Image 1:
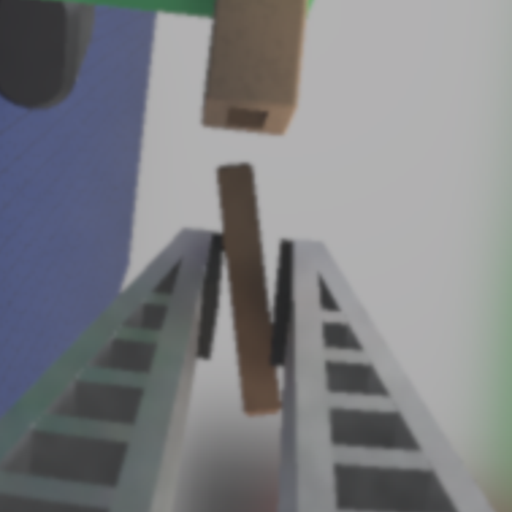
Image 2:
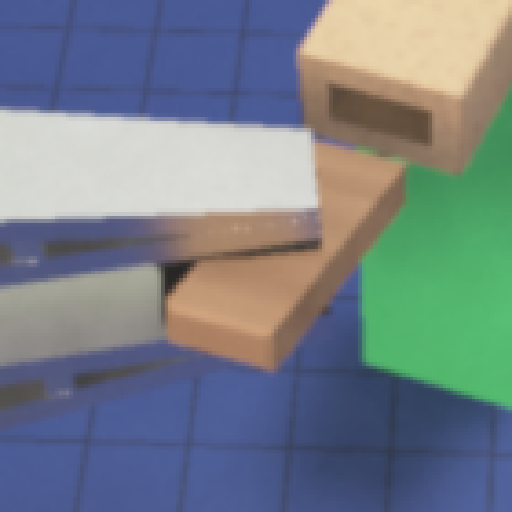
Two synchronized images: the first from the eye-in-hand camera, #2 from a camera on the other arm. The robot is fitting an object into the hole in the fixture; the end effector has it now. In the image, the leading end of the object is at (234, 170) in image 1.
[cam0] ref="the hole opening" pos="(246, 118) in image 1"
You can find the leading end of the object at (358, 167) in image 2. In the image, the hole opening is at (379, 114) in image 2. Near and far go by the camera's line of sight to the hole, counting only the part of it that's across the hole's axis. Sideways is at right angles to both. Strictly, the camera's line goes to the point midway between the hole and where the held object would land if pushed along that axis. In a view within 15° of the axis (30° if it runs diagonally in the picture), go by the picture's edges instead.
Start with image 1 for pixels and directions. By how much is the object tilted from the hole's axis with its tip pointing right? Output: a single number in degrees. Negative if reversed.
-12

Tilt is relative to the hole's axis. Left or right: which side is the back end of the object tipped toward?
Right

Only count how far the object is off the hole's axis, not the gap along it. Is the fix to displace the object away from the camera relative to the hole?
No

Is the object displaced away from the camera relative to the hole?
Yes
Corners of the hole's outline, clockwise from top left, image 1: (229, 106), (269, 111), (262, 129), (225, 125)
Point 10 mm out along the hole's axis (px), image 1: (238, 192)
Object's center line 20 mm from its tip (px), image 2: (273, 271)
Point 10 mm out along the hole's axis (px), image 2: (340, 179)
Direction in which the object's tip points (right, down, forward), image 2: [0.39, -0.55, 0.74]
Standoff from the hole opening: 7.0 mm
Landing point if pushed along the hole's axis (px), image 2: (385, 122)
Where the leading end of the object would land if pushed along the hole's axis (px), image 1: (239, 118)
